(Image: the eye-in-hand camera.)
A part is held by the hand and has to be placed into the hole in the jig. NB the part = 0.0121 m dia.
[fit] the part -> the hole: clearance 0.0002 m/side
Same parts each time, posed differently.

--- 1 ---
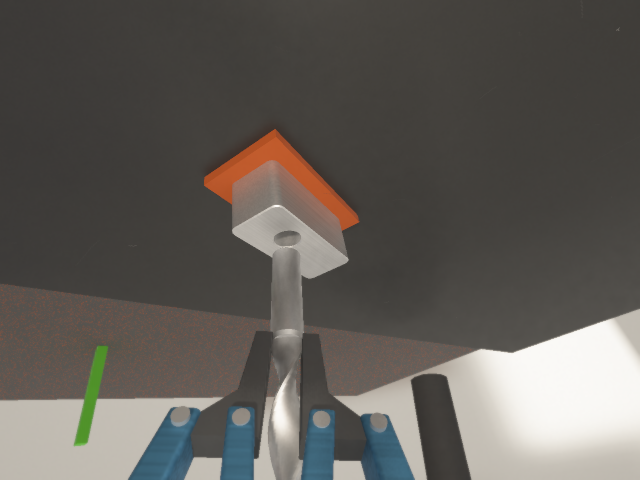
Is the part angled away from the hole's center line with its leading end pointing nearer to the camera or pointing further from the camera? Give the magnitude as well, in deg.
further, 6.5 deg
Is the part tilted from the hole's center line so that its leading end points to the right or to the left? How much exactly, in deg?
right, 4.4 deg
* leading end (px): (286, 254)
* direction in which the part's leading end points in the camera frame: [-0.07, -0.75, 0.66]

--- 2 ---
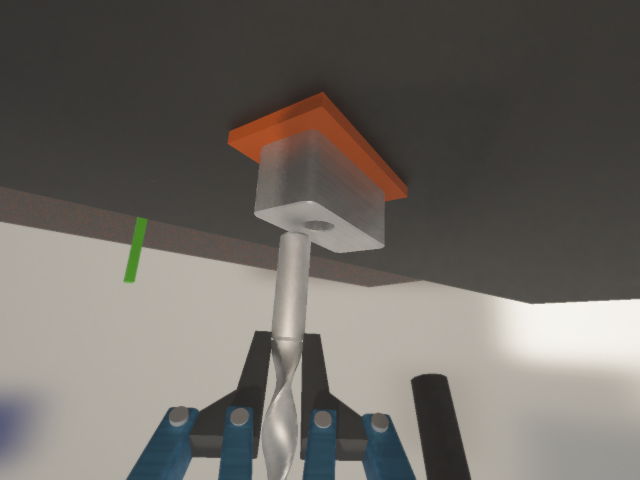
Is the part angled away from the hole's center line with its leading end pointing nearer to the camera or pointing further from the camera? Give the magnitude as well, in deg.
further, 0.9 deg
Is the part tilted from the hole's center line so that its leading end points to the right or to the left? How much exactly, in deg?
right, 0.5 deg
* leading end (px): (296, 235)
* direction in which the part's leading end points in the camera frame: [0.06, -0.95, 0.30]

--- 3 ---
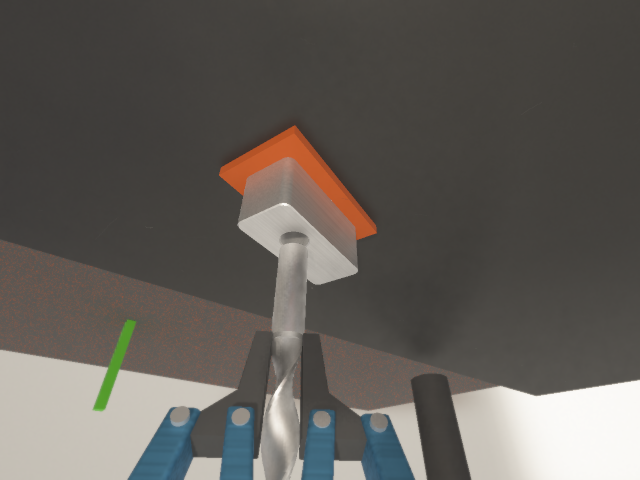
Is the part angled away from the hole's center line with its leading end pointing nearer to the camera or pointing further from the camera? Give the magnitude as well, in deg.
0.0 deg
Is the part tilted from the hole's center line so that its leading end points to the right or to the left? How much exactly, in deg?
0.0 deg
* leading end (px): (294, 248)
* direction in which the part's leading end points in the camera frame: [0.01, -0.81, 0.59]

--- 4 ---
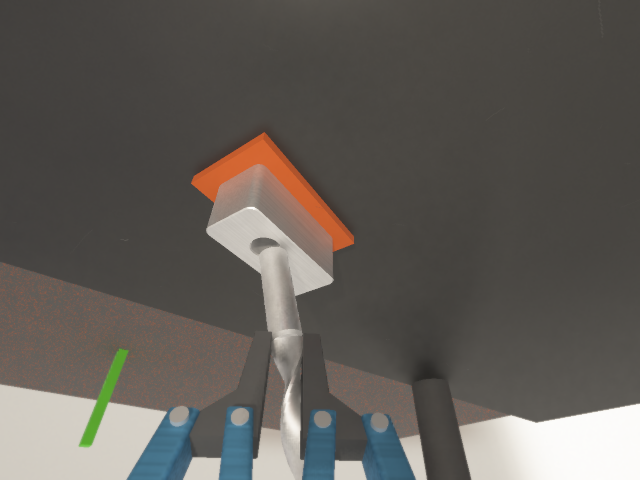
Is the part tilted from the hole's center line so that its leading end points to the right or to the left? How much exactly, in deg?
left, 12.3 deg
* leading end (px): (272, 253)
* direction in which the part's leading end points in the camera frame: [-0.21, -0.75, 0.62]

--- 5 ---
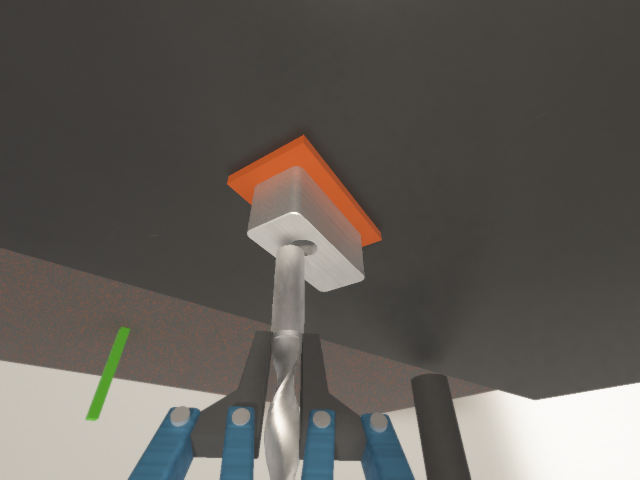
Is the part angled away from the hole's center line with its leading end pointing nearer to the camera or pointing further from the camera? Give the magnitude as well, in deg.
further, 2.1 deg
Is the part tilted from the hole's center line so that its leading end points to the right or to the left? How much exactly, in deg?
left, 1.5 deg
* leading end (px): (290, 251)
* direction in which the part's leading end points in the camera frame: [-0.03, -0.78, 0.63]

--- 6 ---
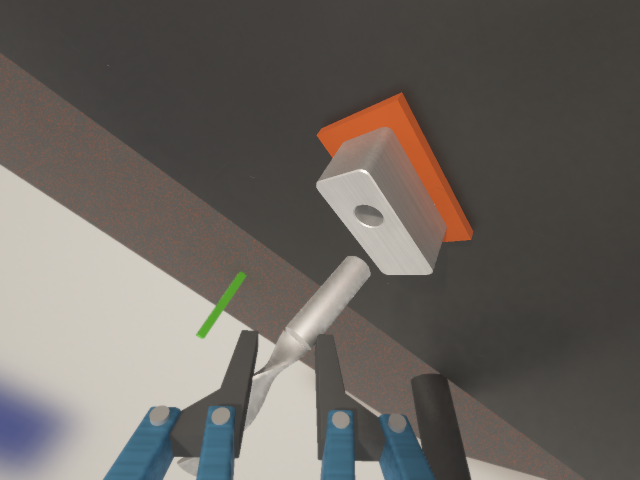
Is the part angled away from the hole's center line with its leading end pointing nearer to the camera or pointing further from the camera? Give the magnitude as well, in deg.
nearer, 3.8 deg
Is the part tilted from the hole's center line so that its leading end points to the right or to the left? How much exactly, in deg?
right, 13.2 deg
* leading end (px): (359, 264)
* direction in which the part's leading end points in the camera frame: [0.63, -0.66, 0.42]

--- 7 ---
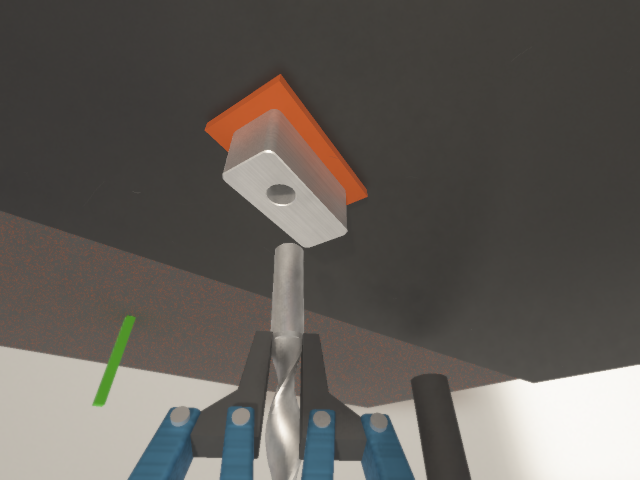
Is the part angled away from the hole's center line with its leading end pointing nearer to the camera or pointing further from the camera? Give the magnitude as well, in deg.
further, 1.3 deg
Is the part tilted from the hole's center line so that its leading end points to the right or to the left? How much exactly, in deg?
left, 2.7 deg
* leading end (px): (289, 249)
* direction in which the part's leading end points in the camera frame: [-0.04, -0.80, 0.60]
